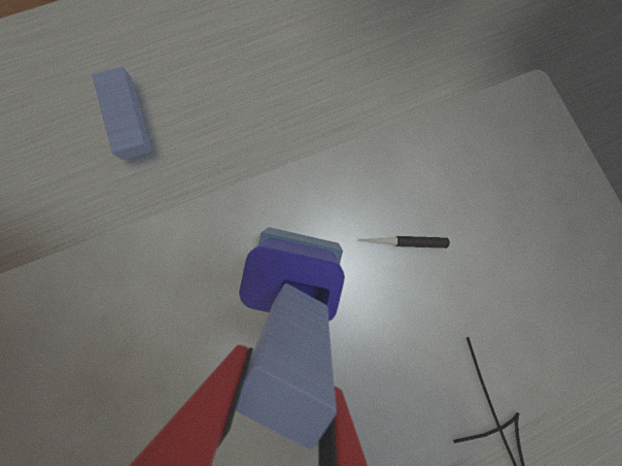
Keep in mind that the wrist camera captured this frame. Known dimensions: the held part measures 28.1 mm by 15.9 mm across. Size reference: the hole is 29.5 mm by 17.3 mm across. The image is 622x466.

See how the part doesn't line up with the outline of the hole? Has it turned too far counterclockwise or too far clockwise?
clockwise
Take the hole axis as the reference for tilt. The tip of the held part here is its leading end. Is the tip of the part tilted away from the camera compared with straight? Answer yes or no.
no
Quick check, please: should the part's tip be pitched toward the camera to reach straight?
No
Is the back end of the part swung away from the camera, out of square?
Yes
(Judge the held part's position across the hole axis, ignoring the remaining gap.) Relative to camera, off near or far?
Far
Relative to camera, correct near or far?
Near
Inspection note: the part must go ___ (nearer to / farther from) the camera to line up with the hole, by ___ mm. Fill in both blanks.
Nearer to, 1.5 mm
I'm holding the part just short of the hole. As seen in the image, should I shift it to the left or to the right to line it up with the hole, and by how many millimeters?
To the right, 1.5 mm
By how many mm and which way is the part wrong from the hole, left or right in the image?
1.5 mm left
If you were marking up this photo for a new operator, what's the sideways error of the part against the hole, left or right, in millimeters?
Left, 1.5 mm
